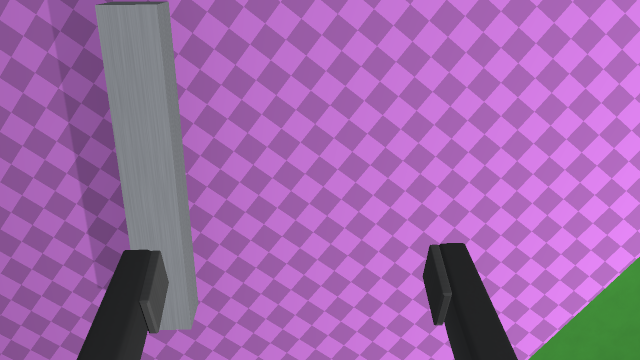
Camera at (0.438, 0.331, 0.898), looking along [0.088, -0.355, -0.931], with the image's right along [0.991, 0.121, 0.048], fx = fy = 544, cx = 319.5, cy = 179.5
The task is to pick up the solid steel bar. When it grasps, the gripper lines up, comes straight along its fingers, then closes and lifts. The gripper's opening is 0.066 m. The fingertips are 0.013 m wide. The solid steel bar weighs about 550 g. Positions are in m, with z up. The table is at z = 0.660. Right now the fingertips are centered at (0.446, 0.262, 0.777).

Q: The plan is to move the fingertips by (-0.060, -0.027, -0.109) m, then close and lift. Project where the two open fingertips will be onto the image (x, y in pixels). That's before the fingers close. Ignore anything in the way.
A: (80, 183) and (229, 181)

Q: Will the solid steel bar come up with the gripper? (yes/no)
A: yes

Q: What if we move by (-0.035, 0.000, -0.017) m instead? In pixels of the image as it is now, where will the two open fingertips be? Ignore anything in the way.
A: (49, 224) and (289, 219)

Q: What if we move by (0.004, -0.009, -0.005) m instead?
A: (184, 287) and (428, 281)

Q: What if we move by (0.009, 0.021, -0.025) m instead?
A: (219, 159) and (450, 156)

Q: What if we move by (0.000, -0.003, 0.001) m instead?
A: (164, 279) and (423, 273)

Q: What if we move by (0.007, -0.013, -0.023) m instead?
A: (203, 266) and (422, 261)

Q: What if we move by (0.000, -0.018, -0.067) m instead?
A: (202, 217) and (376, 214)

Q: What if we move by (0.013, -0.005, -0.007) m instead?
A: (221, 273) and (463, 267)
